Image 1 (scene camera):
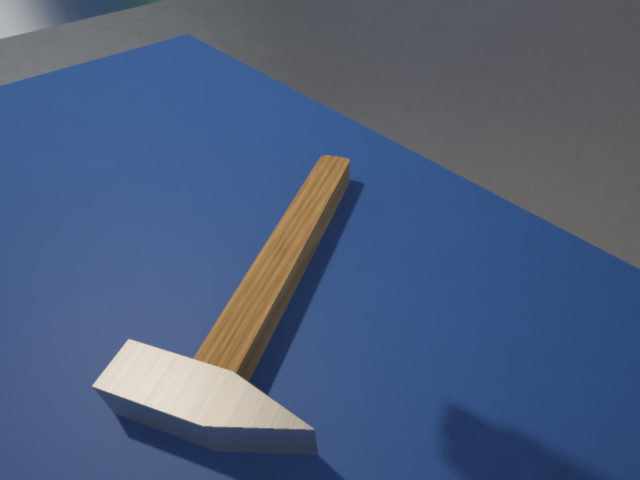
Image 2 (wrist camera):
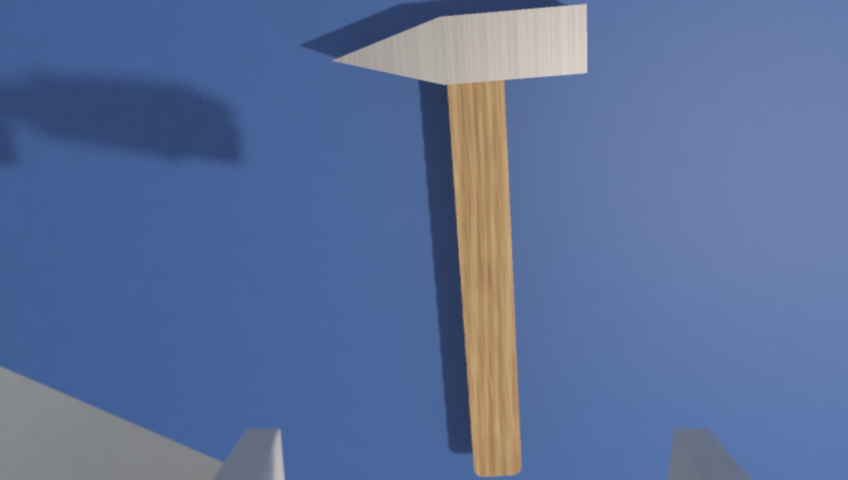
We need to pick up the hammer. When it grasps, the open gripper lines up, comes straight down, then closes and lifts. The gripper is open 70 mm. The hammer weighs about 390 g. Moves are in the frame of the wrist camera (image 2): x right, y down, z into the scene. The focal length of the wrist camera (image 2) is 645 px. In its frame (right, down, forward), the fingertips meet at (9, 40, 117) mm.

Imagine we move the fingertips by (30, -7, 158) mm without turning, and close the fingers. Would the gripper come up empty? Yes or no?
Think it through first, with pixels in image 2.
Open fingertips: (432, 315) and (597, 315)
Their height above the table: 21 mm
Way in: clear.
Between the pads: nothing. They close 3 mm short of it.
Answer: Yes
